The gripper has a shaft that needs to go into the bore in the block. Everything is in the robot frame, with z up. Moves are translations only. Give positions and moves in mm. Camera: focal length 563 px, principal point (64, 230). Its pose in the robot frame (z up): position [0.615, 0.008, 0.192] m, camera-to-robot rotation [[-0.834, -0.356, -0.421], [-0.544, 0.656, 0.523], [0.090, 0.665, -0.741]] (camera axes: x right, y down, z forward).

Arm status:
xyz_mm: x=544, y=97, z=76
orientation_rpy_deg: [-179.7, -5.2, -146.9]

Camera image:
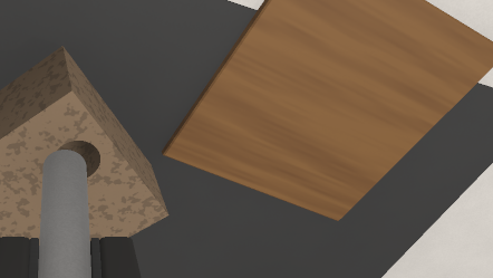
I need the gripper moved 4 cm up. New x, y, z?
x=544, y=97, z=116
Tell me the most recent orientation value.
[-179.7, -5.2, -146.9]
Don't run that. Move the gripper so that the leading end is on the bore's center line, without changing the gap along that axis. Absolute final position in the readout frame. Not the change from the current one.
x=541, y=94, z=76
